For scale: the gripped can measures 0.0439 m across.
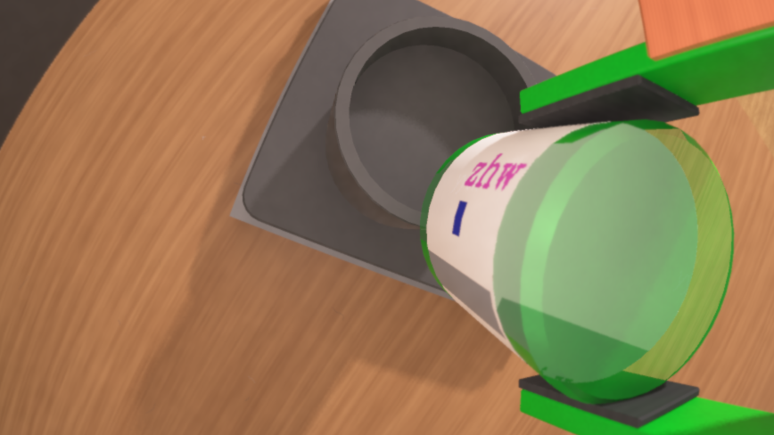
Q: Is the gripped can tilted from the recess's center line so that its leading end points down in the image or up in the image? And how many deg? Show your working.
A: Leading end at (504, 223)
50 mm back along its center line: (649, 271)
If it were straight, that would be at (652, 226)
The difference has a component of 41.0 px down in the image
At about 6.58 px/mm, that's 41.0 / 6.58 = 6.2 mm
Its tail end leans asin(6.2 / 50) = 7° that way, so its leading end points up in the image
So: 7 degrees up

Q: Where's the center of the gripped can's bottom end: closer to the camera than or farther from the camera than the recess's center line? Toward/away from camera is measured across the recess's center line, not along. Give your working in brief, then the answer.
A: Leading end at (504, 223), recess at (449, 117)
Gap along the axis ≈ 9.9 mm
Pushed straight in, it lands at (488, 223)
Its miss has a component of 6.2 px farther from the camera
Scale that way ≈ 3.52 px/mm
Offset = 6.2 / 3.52 = 1.8 mm
So: Farther

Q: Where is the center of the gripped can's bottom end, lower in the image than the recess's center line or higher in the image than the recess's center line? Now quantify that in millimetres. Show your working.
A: Leading end at (504, 223), recess at (449, 117)
Gap along the axis ≈ 9.9 mm
Pushed straight in, it lands at (488, 223)
Its miss has a component of 113.3 px down in the image
Scale that way ≈ 3.81 px/mm
Offset = 113.3 / 3.81 = 29.7 mm
So: 29.7 mm lower

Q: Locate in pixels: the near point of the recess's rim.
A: (353, 143)

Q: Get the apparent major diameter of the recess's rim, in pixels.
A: 195

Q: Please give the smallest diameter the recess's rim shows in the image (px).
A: 180

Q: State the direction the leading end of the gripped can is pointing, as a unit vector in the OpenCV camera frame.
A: [-0.29, -0.19, 0.94]

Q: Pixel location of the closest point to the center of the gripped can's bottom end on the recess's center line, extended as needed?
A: (462, 108)
